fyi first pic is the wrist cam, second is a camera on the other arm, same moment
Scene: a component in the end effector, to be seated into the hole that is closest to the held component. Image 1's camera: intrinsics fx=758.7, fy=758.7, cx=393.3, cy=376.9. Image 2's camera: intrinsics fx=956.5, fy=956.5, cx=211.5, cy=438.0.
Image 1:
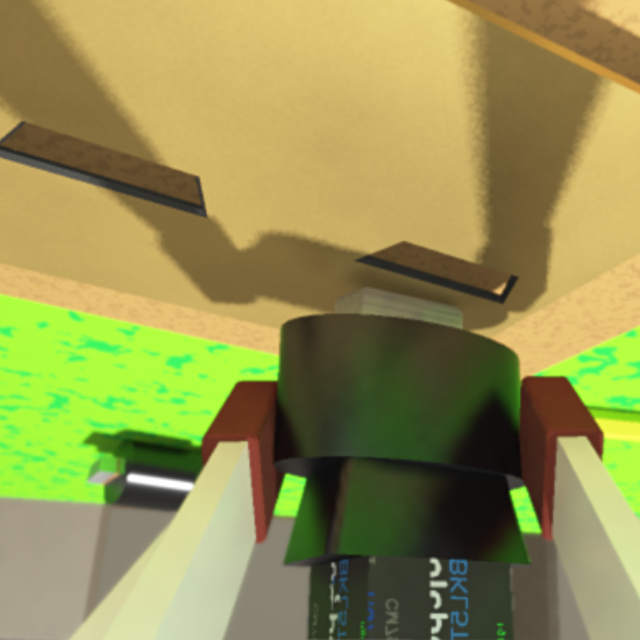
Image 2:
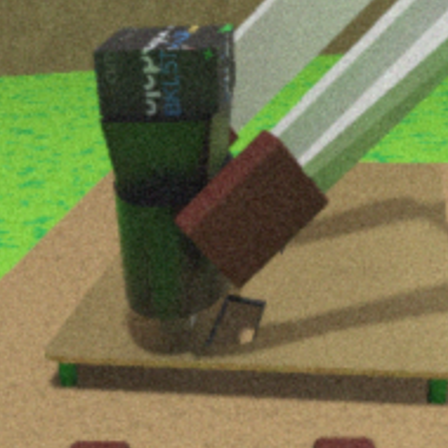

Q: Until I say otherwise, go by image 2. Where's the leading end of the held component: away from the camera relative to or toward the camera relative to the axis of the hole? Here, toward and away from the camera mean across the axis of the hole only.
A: away
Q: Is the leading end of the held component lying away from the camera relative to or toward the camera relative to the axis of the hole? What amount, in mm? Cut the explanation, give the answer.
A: 4.4 mm away
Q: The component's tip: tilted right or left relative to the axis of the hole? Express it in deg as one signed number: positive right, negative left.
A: 1
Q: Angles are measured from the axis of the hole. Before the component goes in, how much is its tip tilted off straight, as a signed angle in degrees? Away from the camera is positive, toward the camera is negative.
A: +2°
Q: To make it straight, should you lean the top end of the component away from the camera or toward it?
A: away
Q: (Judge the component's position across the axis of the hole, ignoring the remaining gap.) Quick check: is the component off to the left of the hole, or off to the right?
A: It's off to the left.
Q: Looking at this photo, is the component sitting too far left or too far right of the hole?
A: It's sitting too far left.
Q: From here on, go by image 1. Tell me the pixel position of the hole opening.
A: [447, 271]
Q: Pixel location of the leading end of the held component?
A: [406, 303]
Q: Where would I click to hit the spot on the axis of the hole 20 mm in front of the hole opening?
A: [446, 359]
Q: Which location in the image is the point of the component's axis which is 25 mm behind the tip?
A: [406, 408]
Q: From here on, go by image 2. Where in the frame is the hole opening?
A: [238, 319]
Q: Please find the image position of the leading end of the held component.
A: [185, 310]
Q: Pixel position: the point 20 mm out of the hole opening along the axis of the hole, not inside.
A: [236, 251]
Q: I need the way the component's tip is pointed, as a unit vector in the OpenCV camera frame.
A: [0.05, 0.84, 0.53]
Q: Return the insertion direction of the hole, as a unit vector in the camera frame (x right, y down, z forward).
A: [0.04, 0.86, 0.50]
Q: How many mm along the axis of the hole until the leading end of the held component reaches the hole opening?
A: 1.6 mm
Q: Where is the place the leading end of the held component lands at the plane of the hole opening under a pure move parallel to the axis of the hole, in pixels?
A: [185, 316]
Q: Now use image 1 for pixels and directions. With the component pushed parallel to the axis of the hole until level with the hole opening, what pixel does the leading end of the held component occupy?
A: [406, 297]
